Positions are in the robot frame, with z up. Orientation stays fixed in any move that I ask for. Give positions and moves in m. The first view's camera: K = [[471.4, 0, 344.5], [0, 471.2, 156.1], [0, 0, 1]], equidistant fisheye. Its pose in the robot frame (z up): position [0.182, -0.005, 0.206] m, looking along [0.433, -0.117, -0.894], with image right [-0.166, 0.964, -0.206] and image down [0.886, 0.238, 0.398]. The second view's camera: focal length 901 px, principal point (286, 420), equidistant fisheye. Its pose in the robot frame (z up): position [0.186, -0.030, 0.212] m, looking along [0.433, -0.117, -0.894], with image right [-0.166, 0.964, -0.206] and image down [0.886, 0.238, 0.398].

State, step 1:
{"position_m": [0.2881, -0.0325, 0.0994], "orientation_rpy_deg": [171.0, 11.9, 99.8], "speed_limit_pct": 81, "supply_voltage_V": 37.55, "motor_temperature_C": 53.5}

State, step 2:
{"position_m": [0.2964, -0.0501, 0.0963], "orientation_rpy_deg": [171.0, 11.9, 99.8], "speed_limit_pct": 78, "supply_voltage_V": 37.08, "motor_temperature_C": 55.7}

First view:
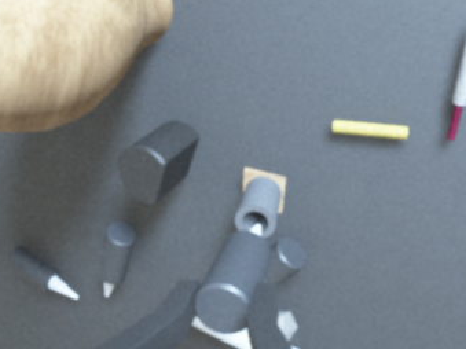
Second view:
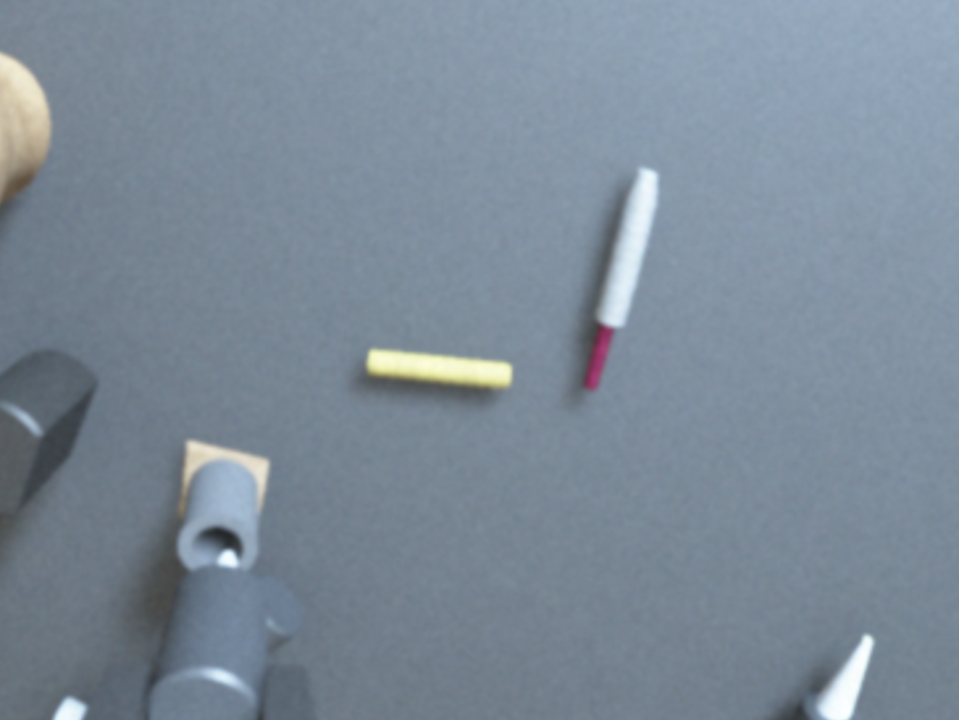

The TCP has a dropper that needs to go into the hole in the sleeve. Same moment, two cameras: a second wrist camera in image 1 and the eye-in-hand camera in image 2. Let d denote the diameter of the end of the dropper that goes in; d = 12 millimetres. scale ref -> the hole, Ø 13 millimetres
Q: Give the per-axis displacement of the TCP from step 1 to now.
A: [0.0083, -0.0176, -0.0031]

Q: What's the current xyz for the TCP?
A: [0.2964, -0.0501, 0.0963]

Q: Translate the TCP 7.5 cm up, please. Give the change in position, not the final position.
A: [0.0000, 0.0000, 0.0750]

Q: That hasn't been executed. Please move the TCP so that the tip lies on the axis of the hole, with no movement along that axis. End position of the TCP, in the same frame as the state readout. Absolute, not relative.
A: [0.3008, -0.0525, 0.0968]
